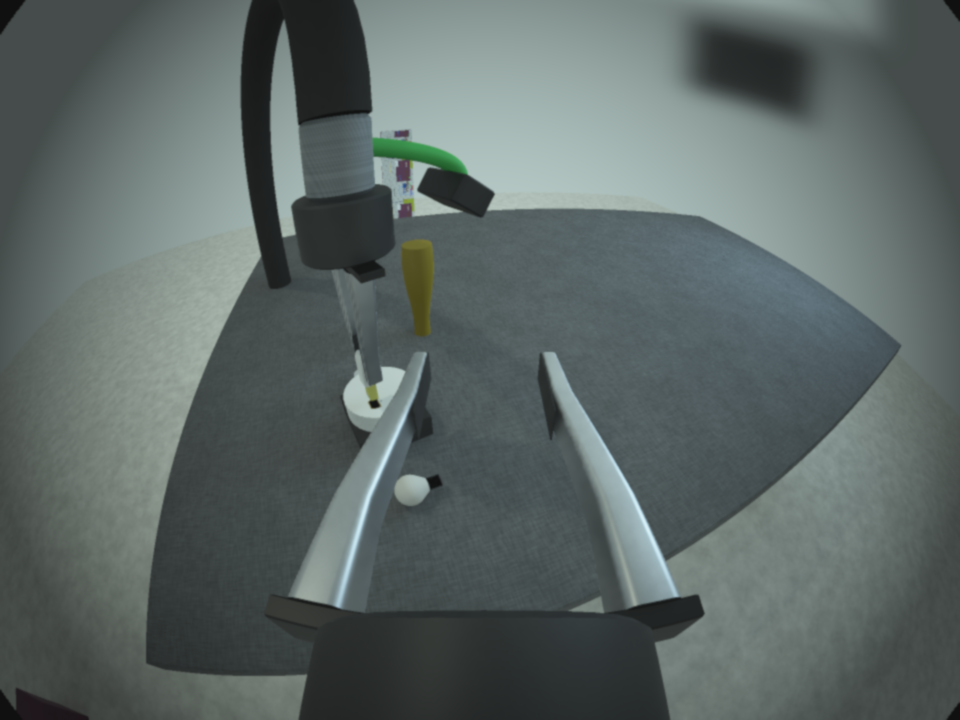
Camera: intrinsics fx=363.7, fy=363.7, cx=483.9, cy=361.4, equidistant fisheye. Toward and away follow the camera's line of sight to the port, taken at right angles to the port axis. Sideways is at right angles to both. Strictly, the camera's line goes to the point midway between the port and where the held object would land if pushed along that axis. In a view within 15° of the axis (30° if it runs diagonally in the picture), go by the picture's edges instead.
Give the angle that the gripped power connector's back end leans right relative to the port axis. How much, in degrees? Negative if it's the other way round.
0
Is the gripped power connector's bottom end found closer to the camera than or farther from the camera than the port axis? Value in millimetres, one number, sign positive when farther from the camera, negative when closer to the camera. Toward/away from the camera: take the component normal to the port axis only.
+1.5
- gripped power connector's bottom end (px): [372, 396]
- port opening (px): [374, 403]
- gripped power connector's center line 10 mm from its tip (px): [370, 388]
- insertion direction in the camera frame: [-0.03, 0.79, 0.61]
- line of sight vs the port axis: 47°
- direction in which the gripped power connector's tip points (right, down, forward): [-0.03, 0.80, 0.60]
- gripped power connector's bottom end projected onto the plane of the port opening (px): [373, 402]
